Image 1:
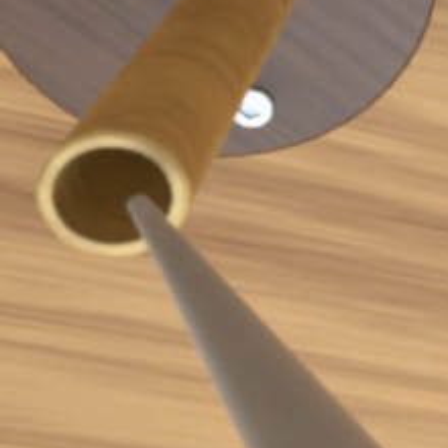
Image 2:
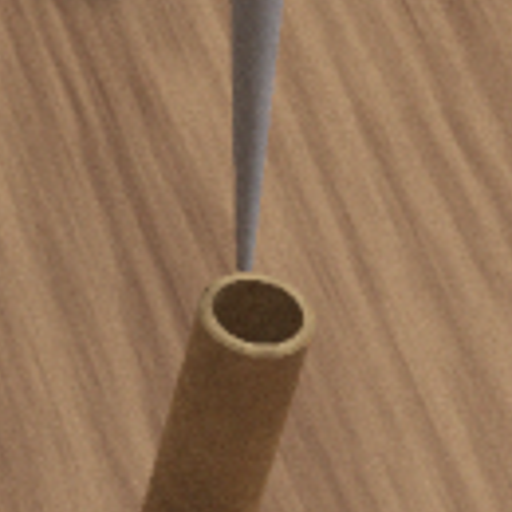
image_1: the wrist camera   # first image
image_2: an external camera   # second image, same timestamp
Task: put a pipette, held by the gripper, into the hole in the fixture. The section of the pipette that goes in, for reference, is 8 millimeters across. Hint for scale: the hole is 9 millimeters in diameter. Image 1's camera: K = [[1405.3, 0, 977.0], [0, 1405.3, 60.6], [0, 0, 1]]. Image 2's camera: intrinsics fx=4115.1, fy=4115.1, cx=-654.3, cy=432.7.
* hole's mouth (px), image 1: x=113, y=196
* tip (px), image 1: x=138, y=203
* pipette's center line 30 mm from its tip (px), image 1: x=265, y=386
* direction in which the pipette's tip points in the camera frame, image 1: [-0.68, -0.35, 0.65]
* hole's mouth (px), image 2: x=257, y=312
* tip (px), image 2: x=244, y=269
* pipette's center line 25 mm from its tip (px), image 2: x=255, y=21
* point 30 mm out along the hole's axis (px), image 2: x=324, y=85
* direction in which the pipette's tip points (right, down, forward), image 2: [0.04, 0.93, 0.37]
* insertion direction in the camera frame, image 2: [-0.04, 0.68, 0.74]
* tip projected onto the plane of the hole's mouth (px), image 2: x=236, y=296
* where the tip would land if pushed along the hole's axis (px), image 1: x=148, y=187

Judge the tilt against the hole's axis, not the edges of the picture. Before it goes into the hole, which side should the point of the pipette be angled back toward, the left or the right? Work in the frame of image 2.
It should be angled back toward the left.

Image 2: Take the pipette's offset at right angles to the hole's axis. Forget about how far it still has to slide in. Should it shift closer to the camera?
Yes

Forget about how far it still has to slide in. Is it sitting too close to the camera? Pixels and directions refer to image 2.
No

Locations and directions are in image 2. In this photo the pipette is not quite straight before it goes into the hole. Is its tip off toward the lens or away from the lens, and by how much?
Toward the lens, 22.9°

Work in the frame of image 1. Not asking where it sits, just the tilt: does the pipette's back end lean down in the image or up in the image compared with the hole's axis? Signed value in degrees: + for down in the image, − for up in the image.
8.7
